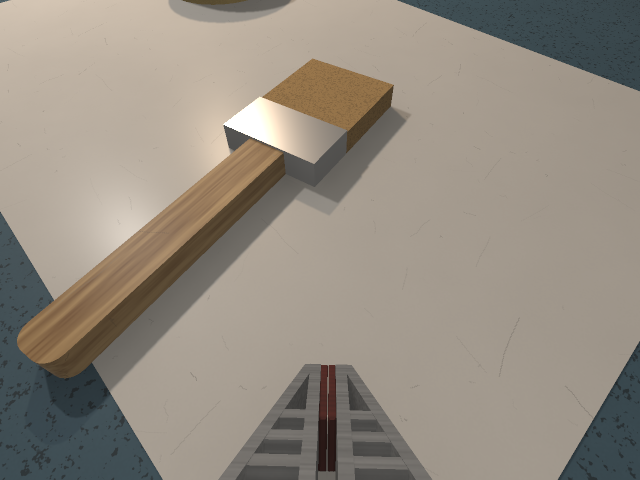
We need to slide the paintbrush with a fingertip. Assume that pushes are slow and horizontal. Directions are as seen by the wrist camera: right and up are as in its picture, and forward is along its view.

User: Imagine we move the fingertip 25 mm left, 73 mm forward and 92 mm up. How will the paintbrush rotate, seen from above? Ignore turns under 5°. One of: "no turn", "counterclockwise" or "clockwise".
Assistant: no turn
